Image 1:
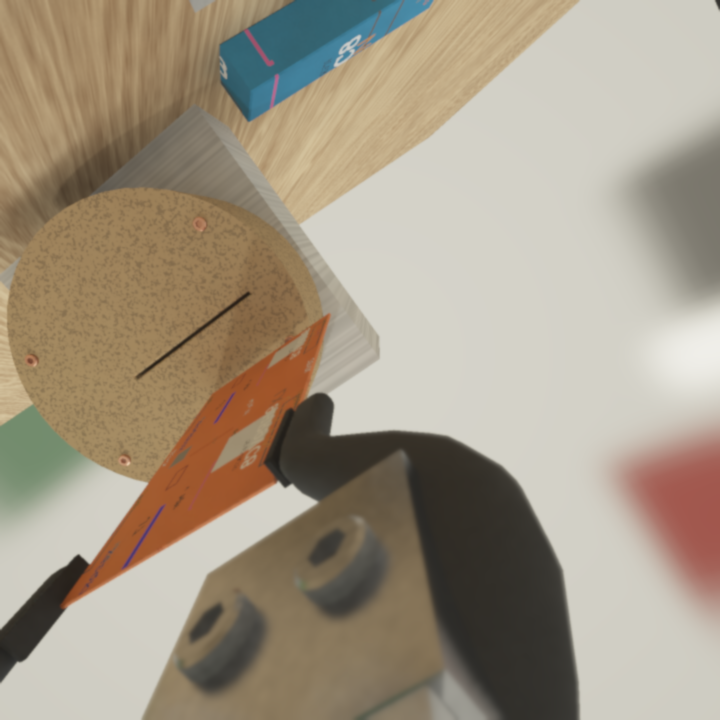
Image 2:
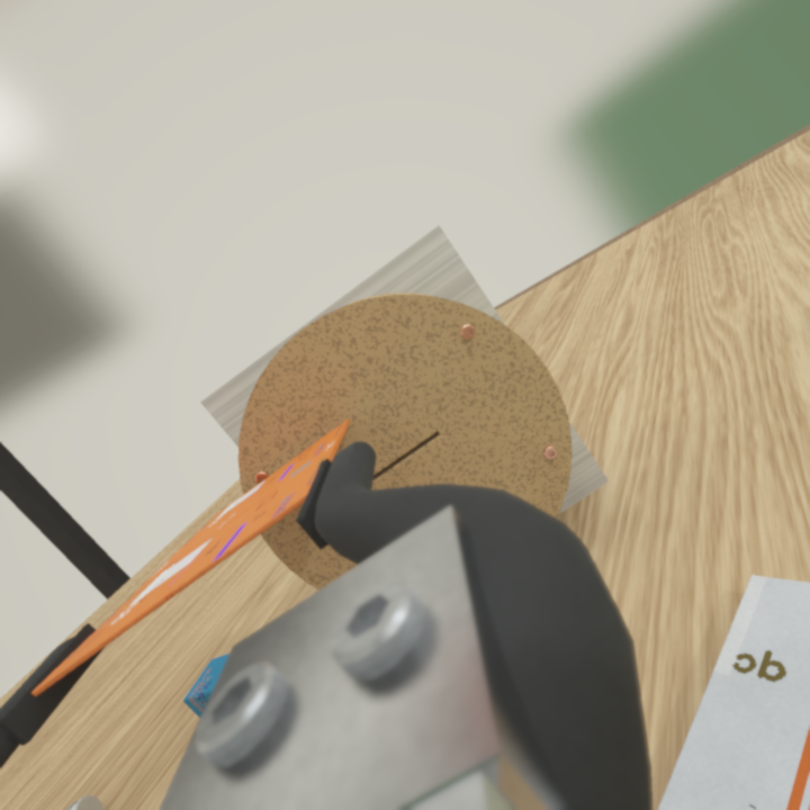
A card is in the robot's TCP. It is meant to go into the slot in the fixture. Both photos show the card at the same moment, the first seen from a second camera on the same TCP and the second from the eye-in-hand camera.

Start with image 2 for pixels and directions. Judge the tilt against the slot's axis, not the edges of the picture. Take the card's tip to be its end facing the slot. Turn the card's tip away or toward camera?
toward
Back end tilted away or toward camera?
toward
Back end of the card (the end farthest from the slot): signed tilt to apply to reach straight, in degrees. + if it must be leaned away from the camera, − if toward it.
7°
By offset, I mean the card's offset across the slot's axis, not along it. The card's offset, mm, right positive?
-29.0 mm
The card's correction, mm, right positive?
29.0 mm
